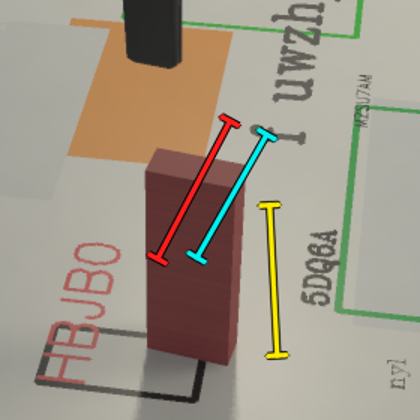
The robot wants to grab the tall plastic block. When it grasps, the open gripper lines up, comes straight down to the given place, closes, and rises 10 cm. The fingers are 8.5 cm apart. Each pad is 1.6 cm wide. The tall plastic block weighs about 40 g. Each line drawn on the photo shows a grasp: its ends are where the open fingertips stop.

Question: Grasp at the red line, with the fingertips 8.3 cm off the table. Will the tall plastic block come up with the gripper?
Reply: Yes
